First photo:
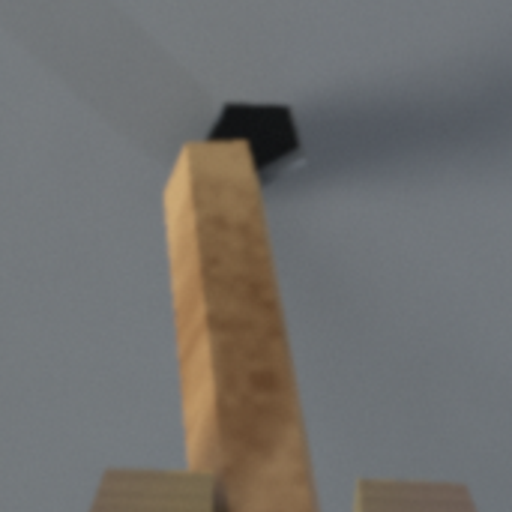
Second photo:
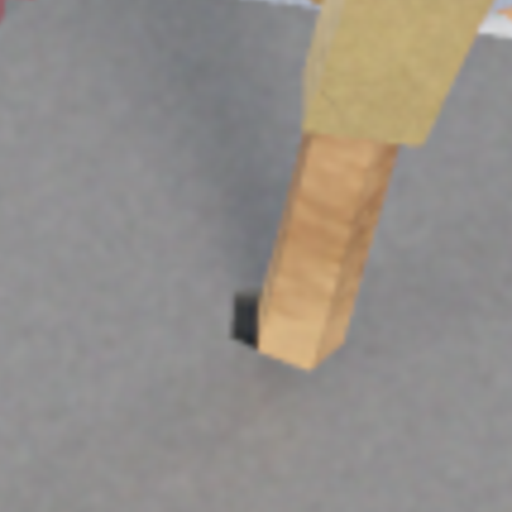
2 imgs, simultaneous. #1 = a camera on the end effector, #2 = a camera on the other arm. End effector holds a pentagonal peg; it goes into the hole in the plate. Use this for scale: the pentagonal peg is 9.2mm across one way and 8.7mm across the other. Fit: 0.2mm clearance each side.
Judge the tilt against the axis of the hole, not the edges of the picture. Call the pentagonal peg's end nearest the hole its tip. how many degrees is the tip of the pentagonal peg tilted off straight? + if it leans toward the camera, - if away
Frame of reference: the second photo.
+4°

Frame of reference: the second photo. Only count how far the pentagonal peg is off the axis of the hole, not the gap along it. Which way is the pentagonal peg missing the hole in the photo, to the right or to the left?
It's missing it to the right.

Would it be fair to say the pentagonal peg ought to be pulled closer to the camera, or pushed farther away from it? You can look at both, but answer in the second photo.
pushed

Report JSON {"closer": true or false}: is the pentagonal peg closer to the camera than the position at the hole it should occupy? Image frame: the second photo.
{"closer": true}
